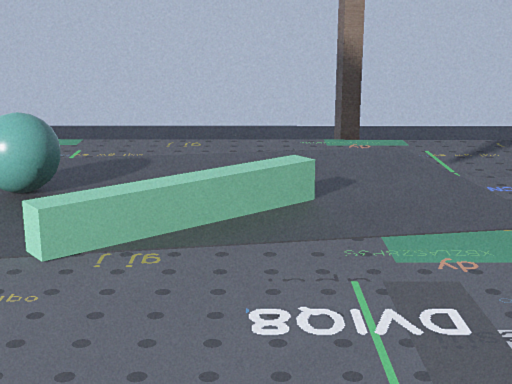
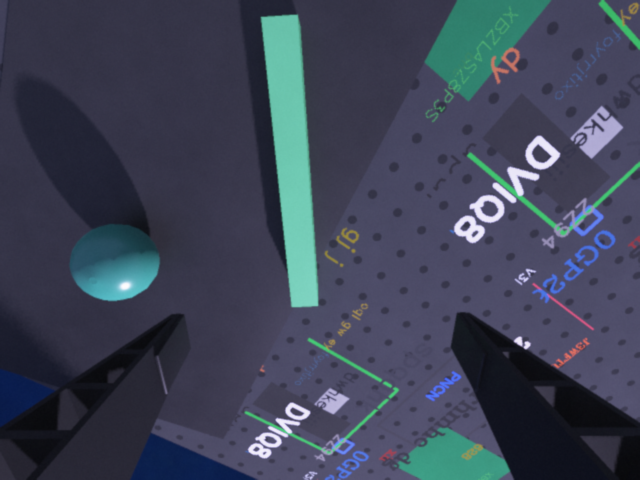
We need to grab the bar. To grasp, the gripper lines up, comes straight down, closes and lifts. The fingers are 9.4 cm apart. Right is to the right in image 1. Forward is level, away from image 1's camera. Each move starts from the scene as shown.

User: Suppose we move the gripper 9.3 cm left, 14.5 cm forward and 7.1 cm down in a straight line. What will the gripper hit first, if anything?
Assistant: Nothing

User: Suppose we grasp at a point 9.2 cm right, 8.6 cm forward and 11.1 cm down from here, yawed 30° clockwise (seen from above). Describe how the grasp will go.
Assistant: A finger catches its edge, and pushes it aside.

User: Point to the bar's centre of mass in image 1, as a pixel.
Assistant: (187, 200)

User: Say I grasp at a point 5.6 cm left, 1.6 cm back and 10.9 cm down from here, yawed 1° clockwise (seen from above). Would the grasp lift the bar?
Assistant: Yes.

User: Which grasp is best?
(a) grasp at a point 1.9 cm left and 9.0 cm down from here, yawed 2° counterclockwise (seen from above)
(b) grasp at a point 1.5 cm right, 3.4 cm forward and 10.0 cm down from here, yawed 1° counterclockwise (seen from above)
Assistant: (b)

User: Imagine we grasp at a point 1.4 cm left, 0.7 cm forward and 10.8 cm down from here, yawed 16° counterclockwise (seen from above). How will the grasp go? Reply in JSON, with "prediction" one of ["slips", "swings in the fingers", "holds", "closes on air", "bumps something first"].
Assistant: {"prediction": "holds"}

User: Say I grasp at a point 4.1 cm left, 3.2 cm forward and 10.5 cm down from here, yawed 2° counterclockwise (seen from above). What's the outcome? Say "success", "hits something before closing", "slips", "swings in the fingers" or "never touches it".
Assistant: hits something before closing

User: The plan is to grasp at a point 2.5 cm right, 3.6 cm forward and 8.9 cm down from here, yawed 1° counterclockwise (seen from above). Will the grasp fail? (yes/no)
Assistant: yes

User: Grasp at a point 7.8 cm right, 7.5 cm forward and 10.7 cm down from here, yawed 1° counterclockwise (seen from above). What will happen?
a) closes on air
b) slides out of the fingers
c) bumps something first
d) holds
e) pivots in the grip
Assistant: d

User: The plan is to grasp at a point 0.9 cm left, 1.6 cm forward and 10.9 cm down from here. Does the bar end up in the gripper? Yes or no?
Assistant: Yes

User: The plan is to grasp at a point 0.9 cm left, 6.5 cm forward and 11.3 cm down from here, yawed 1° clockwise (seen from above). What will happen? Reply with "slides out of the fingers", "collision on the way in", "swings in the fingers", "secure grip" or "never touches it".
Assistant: collision on the way in

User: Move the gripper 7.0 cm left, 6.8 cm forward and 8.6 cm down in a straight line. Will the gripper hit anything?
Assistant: Yes

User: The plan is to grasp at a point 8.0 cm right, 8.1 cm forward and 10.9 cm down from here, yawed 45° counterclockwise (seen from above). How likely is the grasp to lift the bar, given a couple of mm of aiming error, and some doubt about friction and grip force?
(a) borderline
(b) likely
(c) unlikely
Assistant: a
